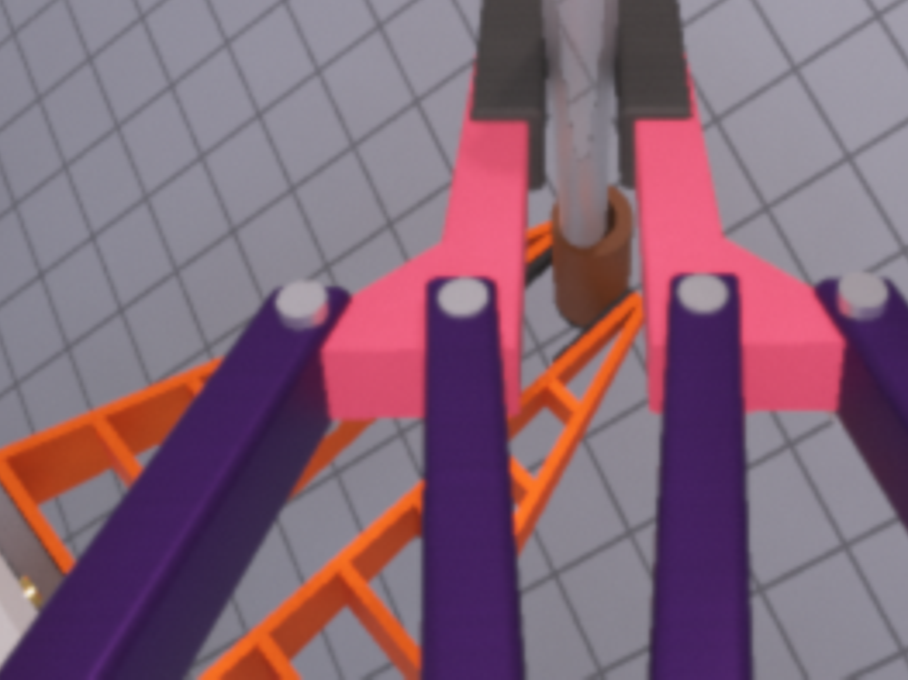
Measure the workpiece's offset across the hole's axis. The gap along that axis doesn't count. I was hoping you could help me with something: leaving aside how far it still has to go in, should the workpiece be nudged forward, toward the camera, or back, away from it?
back
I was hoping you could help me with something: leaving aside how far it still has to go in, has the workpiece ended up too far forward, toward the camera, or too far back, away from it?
forward
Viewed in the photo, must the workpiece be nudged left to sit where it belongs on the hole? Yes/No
No
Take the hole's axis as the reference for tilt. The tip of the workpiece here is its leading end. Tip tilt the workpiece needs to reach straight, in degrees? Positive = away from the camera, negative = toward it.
-16°
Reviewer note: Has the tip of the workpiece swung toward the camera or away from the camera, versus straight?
The tip has swung 16° away from the camera.
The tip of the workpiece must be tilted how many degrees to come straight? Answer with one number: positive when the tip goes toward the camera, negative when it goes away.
+16°
